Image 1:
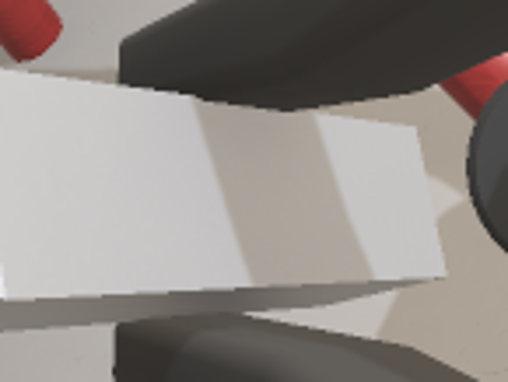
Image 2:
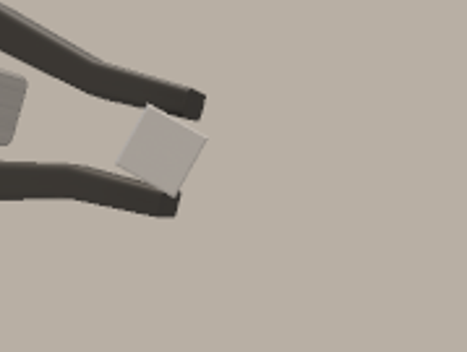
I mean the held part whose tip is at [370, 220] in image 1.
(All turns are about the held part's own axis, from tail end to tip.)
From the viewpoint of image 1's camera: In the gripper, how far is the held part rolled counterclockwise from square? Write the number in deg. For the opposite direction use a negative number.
15
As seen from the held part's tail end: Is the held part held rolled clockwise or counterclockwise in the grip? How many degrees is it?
15 degrees counterclockwise
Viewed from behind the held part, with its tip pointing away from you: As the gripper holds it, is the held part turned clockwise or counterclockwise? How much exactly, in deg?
15 degrees counterclockwise
